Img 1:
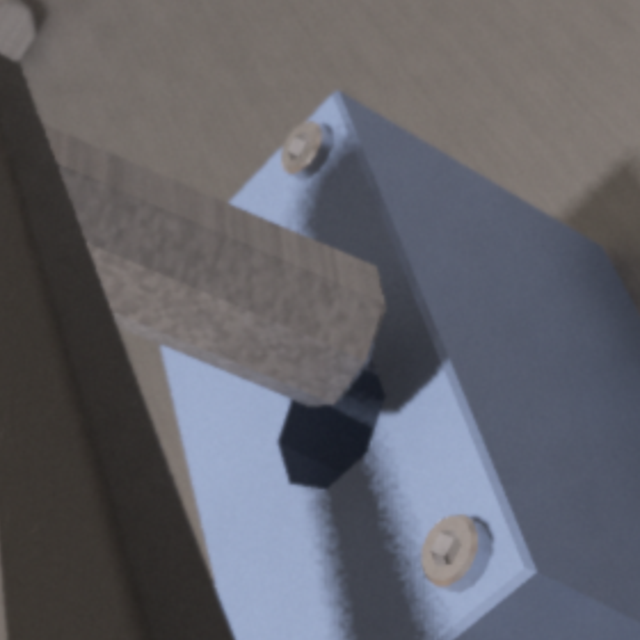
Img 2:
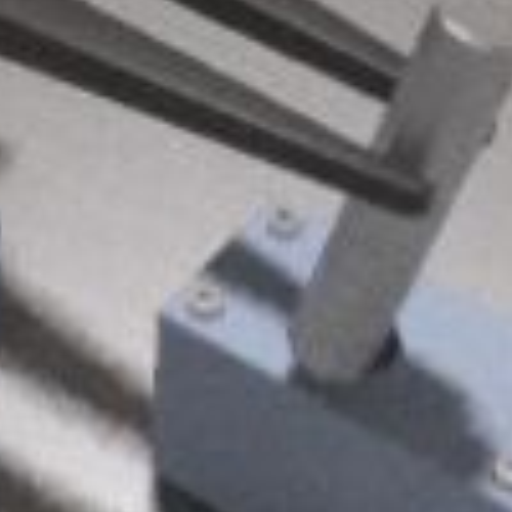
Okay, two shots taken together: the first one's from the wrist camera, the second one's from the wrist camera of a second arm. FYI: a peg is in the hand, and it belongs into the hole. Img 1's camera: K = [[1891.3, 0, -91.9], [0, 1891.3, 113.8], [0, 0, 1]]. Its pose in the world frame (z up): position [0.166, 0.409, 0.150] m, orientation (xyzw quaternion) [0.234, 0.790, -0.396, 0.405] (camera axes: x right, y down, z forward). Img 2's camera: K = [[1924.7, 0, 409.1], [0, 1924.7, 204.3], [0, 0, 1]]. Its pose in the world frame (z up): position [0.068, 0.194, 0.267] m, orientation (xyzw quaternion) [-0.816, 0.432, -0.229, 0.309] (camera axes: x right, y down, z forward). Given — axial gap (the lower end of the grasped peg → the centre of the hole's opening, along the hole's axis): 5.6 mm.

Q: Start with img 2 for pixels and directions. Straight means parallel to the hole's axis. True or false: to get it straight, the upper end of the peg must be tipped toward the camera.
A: True

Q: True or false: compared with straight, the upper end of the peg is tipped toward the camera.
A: False

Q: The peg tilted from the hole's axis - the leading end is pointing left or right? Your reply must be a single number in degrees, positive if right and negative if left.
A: -14

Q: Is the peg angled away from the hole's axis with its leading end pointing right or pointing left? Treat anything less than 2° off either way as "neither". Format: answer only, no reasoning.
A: Left

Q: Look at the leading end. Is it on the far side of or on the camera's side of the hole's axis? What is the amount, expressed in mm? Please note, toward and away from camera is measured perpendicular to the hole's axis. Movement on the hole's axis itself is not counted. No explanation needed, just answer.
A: 7.5 mm to the camera's side

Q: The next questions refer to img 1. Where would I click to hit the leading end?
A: [348, 339]

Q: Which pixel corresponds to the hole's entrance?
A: [329, 419]

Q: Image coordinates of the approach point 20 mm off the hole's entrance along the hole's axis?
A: [163, 335]

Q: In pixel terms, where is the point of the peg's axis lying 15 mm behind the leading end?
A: [199, 276]

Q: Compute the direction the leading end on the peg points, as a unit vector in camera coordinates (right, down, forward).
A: [0.91, 0.39, 0.12]

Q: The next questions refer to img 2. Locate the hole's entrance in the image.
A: [358, 340]

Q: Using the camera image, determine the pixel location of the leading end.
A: [328, 350]

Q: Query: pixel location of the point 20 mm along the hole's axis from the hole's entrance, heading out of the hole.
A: [370, 251]

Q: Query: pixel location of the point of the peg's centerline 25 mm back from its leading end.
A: [384, 233]

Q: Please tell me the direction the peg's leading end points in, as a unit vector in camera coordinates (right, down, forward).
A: [-0.34, 0.71, 0.61]

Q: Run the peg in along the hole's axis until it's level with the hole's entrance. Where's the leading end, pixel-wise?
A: [325, 373]

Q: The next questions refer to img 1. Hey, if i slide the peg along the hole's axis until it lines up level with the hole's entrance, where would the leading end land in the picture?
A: [393, 363]
